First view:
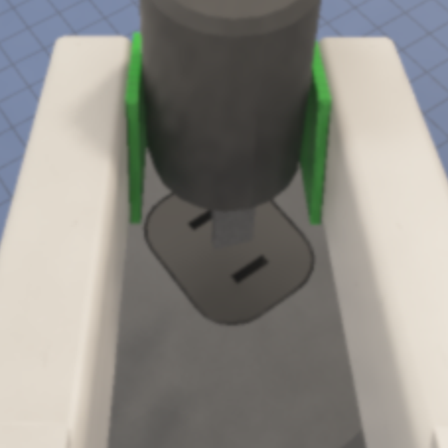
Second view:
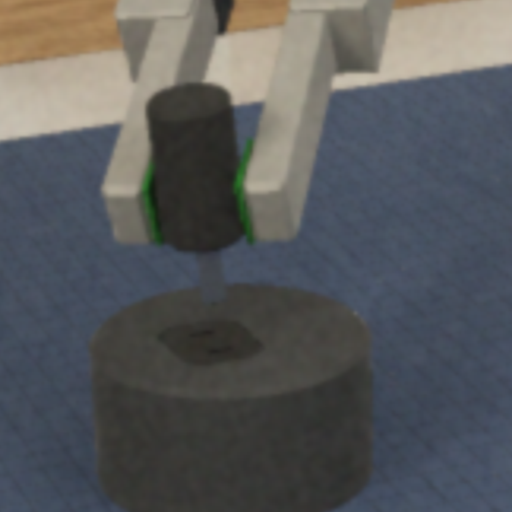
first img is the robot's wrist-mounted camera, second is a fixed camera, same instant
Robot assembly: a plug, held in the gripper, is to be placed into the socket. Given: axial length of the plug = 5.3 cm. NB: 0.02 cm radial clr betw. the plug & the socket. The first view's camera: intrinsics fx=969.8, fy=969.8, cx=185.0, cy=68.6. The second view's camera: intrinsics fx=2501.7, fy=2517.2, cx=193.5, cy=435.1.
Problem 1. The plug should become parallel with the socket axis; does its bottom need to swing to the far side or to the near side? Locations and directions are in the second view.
near side
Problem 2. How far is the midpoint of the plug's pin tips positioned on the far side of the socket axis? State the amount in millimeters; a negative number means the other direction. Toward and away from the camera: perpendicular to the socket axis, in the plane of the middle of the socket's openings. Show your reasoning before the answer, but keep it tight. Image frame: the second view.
The second view: bottom at (213, 292), socket at (211, 341)
The first view: bottom at (219, 210), socket at (227, 242)
Let g be the gap along the axis, d the offset away from the second view's camera, and s the offset to the right in the second view
s ≈ 1.2 mm
In the second view it looks 12.6 mm out along the axis: 0.92 g + 0.39 d = 12.6
In the first view it looks 5.2 mm out along the axis: 0.5 g - 0.85 d - 0.18 s = 5.2
Solving: g = 13.1 mm, d = 1.3 mm
=> 1.3
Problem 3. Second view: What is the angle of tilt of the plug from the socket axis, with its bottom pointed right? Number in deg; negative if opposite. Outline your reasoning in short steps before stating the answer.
Bottom at (213, 292)
50 mm back along its center line: (189, 108)
If it were straight, that would be at (205, 105)
The difference has a component of 16.2 px left
At about 4.01 px/mm, that's 16.2 / 4.01 = 4.0 mm
Its top leans asin(4.0 / 50) = 5° that way, so its bottom points right
=> 5
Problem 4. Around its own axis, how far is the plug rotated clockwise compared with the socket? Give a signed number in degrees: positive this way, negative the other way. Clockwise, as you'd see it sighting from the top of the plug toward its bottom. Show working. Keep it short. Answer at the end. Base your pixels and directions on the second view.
Across its bottom, its midline runs from (201, 294) to (225, 291)
Matched to the socket, that would run from (202, 295) to (224, 289)
So it's rolled about 18° clockwise
=> 18
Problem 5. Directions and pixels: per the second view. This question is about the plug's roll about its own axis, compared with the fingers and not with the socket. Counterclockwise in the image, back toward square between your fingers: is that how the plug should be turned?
No
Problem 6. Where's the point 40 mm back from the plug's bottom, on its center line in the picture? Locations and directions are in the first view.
(227, 32)
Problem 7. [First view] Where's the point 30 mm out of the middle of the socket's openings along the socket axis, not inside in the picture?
(219, 139)
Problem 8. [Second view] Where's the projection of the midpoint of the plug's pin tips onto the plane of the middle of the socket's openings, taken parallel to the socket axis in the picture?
(215, 339)
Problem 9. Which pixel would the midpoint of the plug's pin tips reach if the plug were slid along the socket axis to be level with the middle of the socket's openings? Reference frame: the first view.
(223, 251)
